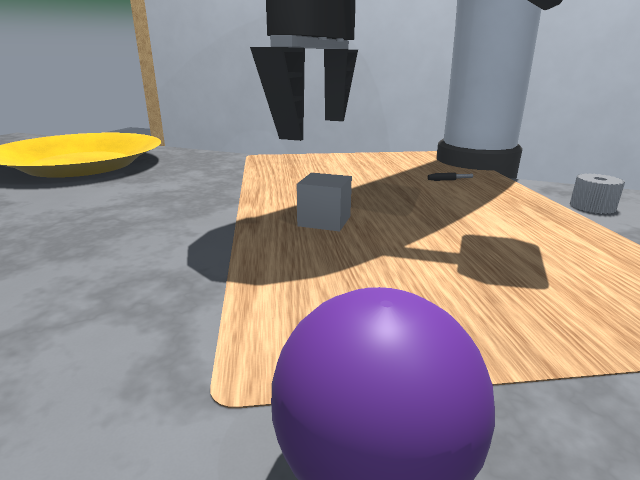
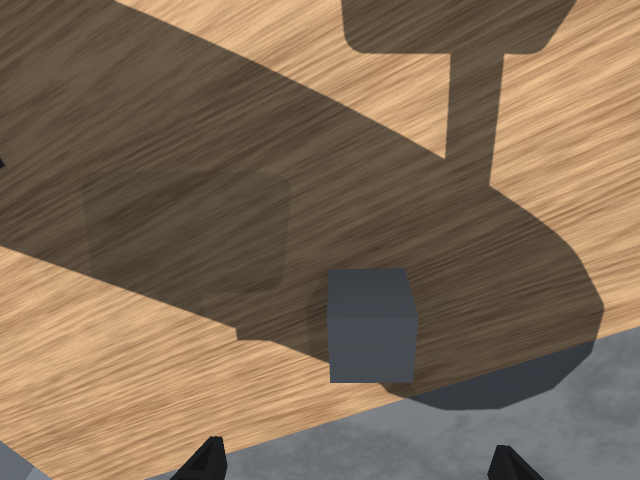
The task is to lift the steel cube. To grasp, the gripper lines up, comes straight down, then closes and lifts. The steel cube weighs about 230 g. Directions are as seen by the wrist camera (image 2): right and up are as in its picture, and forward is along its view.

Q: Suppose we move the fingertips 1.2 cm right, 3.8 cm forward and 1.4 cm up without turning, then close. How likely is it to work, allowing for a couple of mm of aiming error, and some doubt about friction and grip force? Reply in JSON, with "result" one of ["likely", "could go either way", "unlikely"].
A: {"result": "likely"}
